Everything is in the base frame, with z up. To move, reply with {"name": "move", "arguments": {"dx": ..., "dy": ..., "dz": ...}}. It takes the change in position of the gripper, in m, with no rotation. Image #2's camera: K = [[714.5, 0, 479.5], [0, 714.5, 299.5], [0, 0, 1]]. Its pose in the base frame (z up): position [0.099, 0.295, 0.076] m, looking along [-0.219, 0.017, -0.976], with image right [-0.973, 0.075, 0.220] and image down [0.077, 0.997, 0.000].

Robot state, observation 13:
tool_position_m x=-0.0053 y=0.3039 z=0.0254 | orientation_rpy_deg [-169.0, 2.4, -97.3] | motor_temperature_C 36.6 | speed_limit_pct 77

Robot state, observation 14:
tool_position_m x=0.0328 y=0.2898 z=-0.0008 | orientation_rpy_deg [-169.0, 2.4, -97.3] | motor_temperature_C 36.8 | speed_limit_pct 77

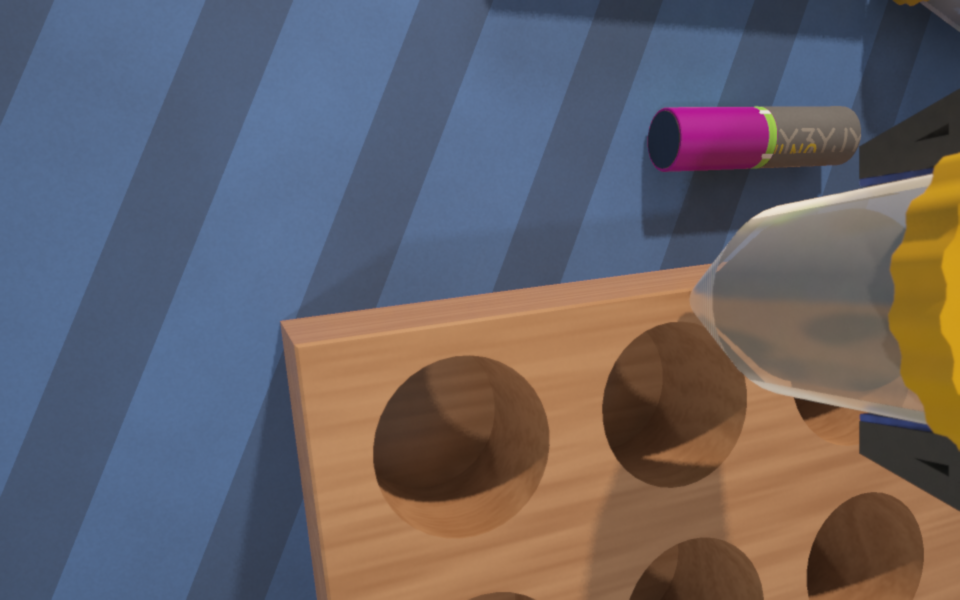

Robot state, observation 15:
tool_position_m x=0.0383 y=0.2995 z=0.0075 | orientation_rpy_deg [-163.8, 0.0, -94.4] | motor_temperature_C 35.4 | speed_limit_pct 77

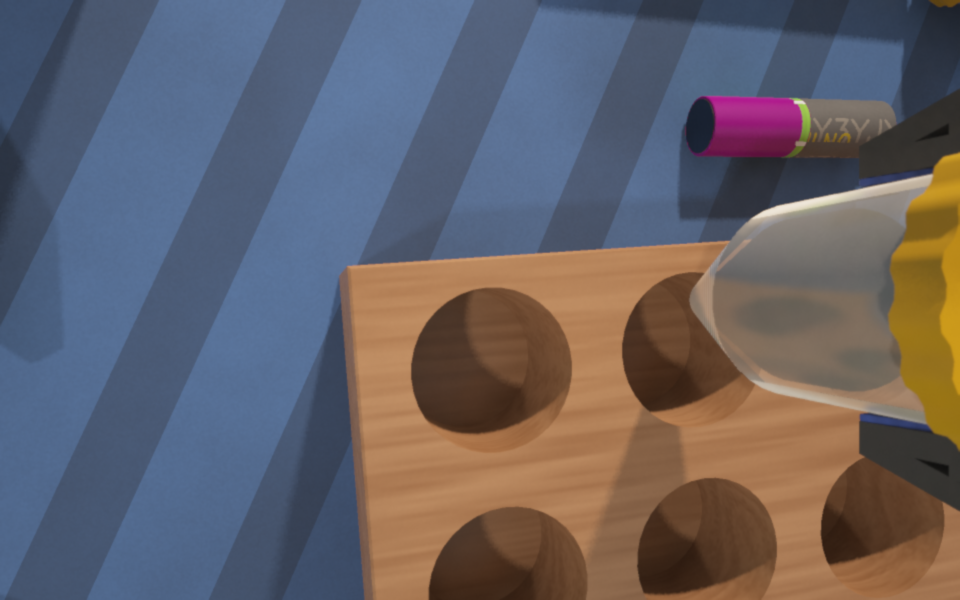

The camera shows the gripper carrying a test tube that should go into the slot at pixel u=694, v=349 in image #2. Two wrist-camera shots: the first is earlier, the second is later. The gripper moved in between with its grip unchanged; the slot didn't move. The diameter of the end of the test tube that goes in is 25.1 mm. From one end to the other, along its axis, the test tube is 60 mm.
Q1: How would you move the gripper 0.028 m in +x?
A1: {"name": "move", "arguments": {"dx": 0.0280, "dy": 0.0000, "dz": 0.0000}}

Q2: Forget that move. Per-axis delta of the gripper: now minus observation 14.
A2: x=0.0055 y=0.0097 z=0.0083

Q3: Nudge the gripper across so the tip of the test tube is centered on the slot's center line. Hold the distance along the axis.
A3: {"name": "move", "arguments": {"dx": -0.0035, "dy": 0.0092, "dz": 0.0000}}
